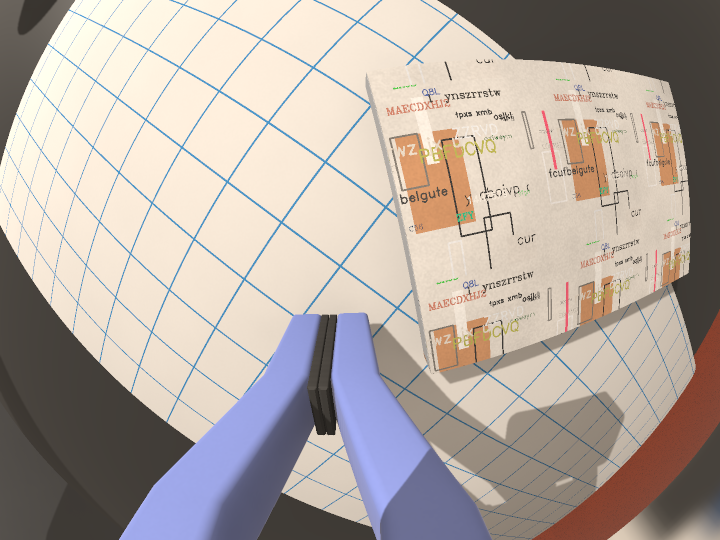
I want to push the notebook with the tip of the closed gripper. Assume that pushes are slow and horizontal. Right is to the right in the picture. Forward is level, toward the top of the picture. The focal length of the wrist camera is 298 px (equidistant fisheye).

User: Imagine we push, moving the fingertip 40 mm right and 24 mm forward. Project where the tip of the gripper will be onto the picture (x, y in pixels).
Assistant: (467, 260)

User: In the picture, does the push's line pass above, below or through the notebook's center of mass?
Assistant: Through it

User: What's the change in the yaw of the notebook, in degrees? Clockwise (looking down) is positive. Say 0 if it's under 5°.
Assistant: 0
